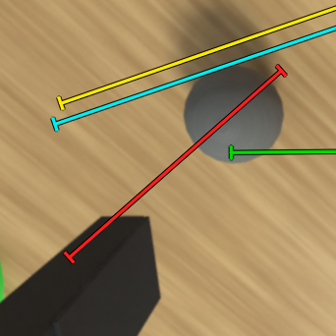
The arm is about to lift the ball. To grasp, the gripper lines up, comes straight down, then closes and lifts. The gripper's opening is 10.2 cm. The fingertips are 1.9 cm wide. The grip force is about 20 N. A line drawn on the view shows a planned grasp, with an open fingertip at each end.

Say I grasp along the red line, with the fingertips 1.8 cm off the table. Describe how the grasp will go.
It's held firmly, and lifts cleanly.
